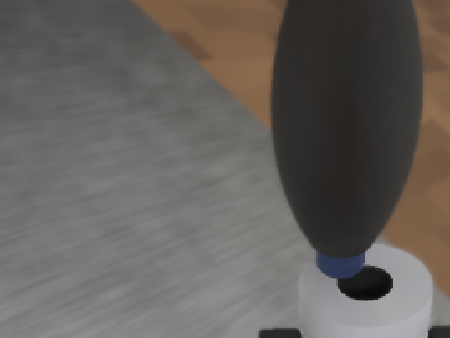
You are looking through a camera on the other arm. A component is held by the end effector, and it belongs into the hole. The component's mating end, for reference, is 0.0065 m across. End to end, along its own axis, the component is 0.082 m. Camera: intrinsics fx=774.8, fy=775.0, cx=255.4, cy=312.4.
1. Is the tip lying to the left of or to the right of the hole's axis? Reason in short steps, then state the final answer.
Tip at [340, 262], hole at [365, 282]
Gap along the axis ≈ 0.7 mm
Pushed straight in, it lands at [340, 267]
Its miss has a component of 25.3 px left
Scale that way ≈ 7.48 px/mm
Offset = 25.3 / 7.48 = 3.4 mm
Answer: Left
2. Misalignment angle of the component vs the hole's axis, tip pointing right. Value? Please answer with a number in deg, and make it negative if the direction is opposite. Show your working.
Tip at [340, 262]
30 mm back along its center line: [347, 60]
If it were straight, that would be at [340, 47]
The difference has a component of 6.8 px right
At about 9.24 px/mm, that's 6.8 / 9.24 = 0.7 mm
Its back end leans asin(0.7 / 30) = 1° that way, so its tip points left
Answer: -1
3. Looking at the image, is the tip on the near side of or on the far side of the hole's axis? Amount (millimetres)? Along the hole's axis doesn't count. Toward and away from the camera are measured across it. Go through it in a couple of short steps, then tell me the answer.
Tip at [340, 262], hole at [365, 282]
Gap along the axis ≈ 0.7 mm
Pushed straight in, it lands at [340, 267]
Its miss has a component of 15.0 px to the far side
Scale that way ≈ 4.64 px/mm
Offset = 15.0 / 4.64 = 3.2 mm
Answer: 3.2 mm to the far side
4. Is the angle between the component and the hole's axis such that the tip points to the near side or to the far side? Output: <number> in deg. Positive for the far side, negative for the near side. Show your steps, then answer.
Tip at [340, 262]
30 mm back along its center line: [347, 60]
If it were straight, that would be at [340, 47]
The difference has a component of 11.7 px to the near side
At about 3.8 px/mm, that's 11.7 / 3.8 = 3.1 mm
Its back end leans asin(3.1 / 30) = 6° that way, so its tip points to the far side
Answer: 6
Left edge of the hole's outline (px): [339, 282]
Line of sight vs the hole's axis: 51°
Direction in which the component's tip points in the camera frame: [0.05, 0.68, 0.73]
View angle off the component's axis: 46°
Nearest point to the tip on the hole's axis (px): [365, 278]
